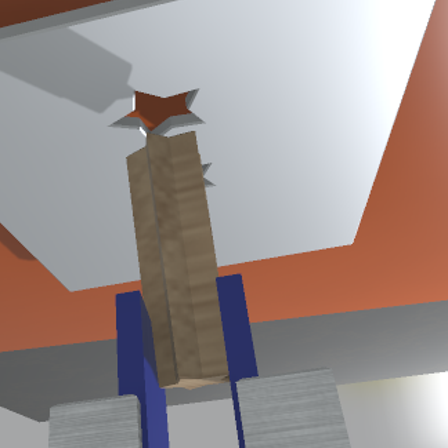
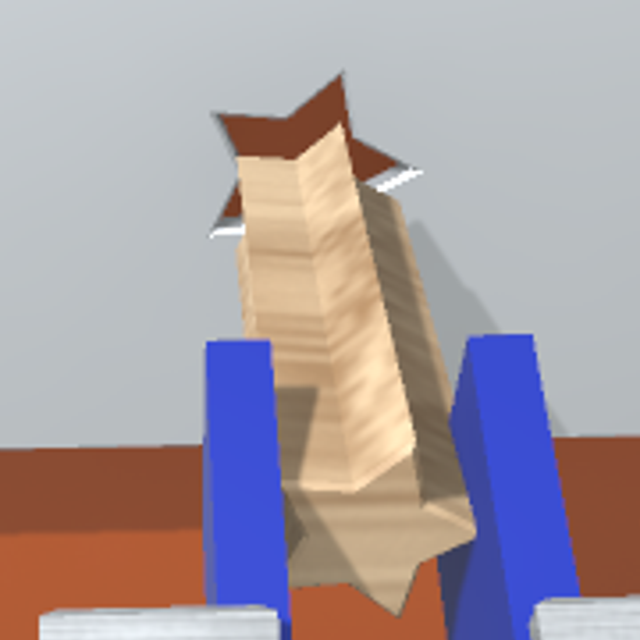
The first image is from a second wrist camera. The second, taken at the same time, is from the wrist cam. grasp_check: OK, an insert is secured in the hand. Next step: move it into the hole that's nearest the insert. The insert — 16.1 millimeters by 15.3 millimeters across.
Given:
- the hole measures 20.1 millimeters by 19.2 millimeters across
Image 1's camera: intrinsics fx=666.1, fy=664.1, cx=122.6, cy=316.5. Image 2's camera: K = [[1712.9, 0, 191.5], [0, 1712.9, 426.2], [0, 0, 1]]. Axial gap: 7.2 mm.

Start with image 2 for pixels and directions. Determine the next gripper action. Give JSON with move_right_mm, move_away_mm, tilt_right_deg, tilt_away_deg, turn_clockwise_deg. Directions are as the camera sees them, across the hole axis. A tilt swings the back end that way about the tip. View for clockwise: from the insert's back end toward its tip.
{"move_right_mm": 0.0, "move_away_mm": 0.9, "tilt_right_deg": 0, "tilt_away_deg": 0, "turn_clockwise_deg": 0}
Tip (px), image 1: (165, 147)
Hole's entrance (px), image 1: (159, 115)
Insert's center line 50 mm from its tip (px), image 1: (197, 381)
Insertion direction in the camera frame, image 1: [-0.11, -0.96, 0.27]
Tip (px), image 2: (308, 200)
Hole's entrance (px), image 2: (303, 173)
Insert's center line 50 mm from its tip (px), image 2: (370, 535)
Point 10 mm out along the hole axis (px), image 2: (312, 222)
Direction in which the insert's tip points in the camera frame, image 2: [-0.03, -0.58, 0.82]
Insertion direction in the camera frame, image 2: [-0.03, -0.58, 0.82]
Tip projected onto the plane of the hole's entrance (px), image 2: (302, 165)
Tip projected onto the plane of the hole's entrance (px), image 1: (160, 117)
